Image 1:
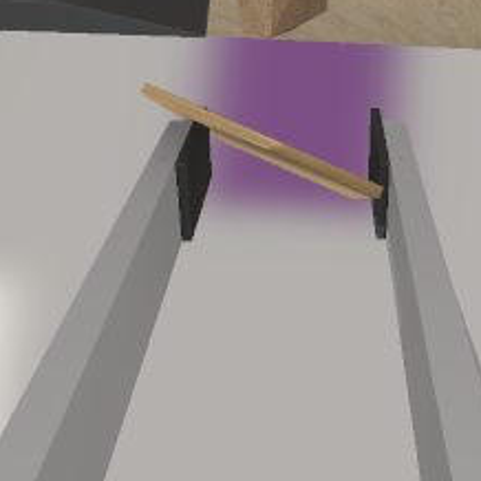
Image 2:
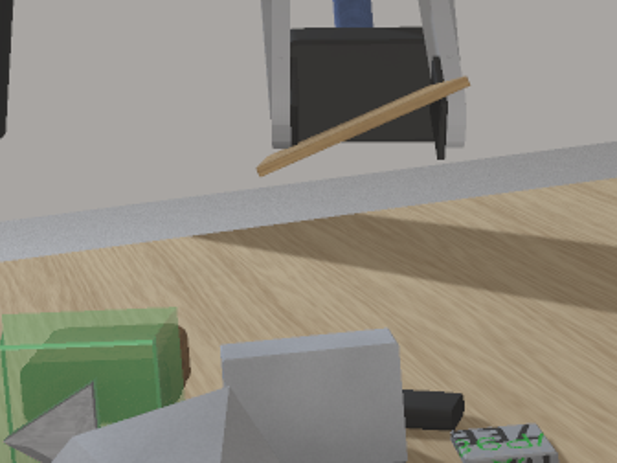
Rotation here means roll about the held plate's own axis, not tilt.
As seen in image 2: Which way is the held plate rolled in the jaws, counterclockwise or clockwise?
Counterclockwise
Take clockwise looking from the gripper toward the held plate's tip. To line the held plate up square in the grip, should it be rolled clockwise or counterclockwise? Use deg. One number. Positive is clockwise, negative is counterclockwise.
-23
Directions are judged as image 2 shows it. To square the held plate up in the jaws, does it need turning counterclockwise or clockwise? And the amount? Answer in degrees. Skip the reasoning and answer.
Clockwise, 23°
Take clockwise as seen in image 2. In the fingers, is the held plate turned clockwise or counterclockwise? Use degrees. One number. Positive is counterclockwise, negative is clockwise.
23
